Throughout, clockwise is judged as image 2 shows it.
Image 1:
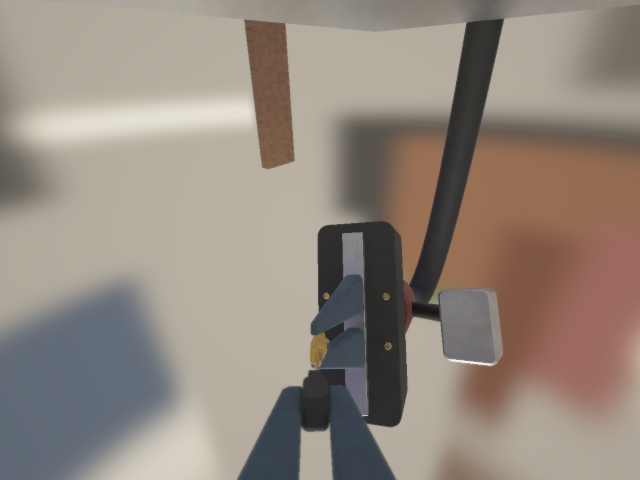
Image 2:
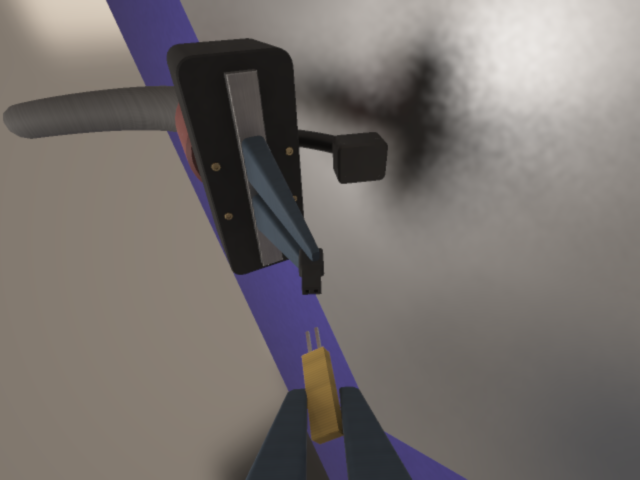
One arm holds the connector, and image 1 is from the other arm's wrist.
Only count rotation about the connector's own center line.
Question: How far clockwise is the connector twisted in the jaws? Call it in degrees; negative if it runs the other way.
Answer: -26

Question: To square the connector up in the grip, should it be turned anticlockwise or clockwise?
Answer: Clockwise
